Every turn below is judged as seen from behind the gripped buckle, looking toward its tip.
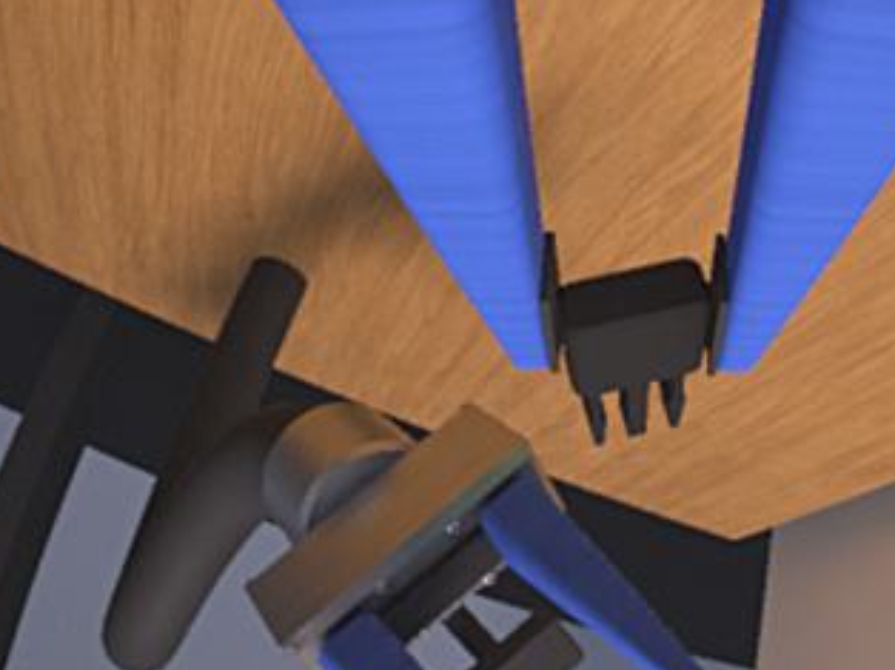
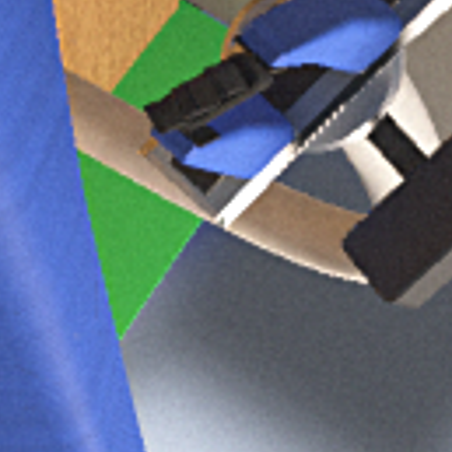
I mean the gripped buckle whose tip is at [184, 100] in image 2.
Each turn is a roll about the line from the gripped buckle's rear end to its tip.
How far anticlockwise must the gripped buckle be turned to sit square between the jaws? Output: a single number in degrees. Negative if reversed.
-16
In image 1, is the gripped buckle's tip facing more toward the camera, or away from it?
Away
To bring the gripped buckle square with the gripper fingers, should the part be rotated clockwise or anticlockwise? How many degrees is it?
16 deg clockwise
